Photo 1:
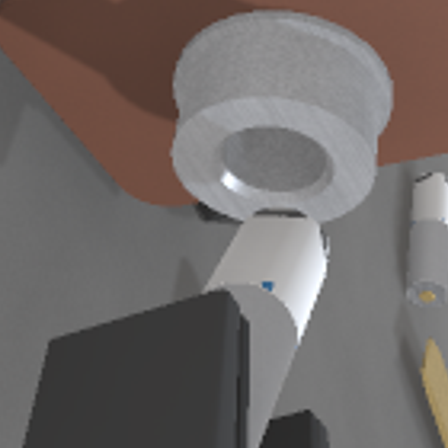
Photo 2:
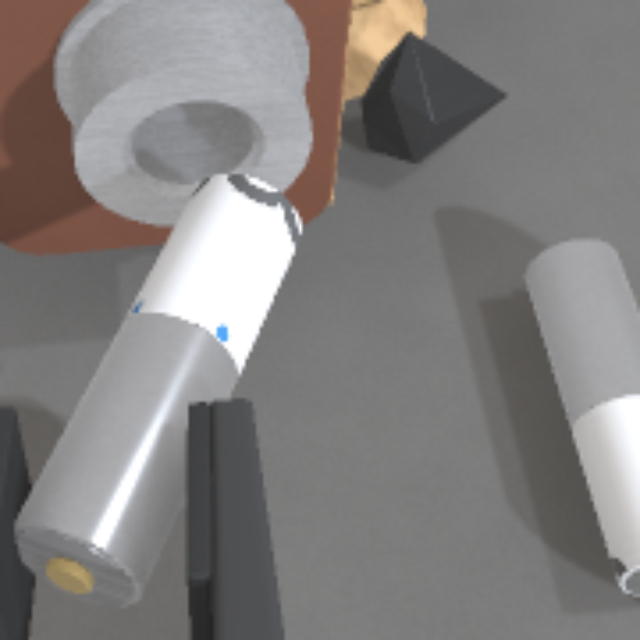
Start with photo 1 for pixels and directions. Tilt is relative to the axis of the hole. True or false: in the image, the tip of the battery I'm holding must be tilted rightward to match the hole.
False

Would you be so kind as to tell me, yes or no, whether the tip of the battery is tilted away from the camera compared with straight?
Yes

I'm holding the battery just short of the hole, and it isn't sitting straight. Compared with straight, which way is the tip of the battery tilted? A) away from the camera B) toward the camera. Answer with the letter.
A

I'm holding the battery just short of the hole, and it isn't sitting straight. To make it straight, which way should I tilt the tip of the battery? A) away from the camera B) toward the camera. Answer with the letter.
B

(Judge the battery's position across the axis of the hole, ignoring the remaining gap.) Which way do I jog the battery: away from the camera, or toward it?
toward

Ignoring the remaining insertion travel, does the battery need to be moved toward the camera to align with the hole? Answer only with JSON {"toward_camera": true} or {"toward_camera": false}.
{"toward_camera": true}

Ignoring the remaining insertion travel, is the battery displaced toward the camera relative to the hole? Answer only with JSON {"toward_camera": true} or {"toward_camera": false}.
{"toward_camera": false}

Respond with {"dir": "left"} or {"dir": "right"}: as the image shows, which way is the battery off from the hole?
{"dir": "right"}
